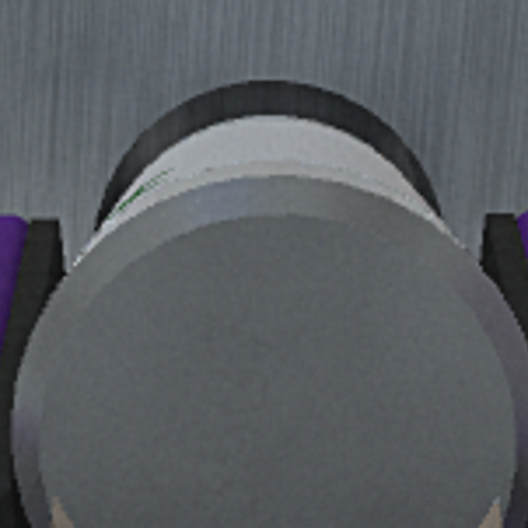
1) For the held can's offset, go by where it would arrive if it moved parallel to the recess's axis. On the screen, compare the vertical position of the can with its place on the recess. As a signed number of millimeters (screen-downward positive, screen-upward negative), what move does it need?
-1.4 mm
